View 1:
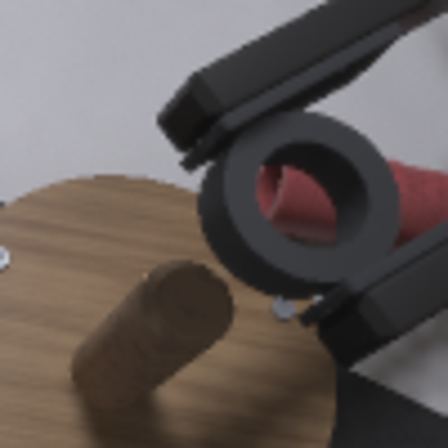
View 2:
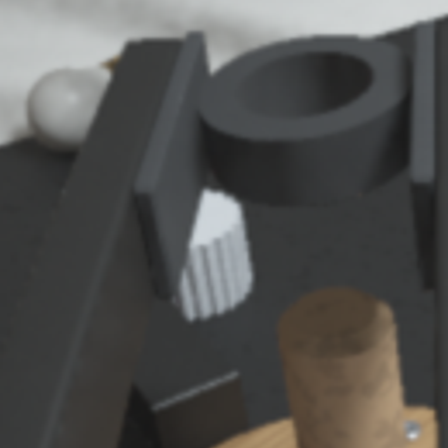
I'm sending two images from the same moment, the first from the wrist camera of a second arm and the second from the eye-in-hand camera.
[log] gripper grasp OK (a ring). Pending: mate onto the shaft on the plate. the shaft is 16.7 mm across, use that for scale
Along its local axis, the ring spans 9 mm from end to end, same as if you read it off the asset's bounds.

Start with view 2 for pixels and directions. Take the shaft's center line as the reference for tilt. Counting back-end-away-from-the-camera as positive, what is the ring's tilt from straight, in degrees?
-2 degrees
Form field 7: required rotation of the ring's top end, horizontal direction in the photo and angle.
Right, 3°
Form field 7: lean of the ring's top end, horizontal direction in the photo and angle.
Left, 3°
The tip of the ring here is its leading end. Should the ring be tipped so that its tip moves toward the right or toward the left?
Its tip should move toward the left.
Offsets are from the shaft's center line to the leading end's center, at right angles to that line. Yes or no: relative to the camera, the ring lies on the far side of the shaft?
No
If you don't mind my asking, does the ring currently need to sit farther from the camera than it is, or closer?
farther
